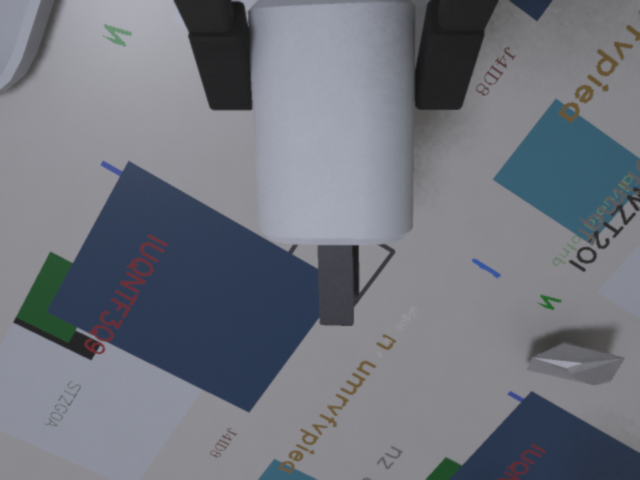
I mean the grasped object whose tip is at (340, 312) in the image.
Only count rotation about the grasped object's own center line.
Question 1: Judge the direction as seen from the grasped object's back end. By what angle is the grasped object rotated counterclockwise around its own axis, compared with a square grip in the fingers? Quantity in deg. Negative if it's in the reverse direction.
-6.9

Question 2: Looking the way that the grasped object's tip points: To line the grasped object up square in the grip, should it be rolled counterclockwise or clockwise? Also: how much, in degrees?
6.9° counterclockwise

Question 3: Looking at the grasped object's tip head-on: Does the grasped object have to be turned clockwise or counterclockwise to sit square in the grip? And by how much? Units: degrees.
6.9° clockwise
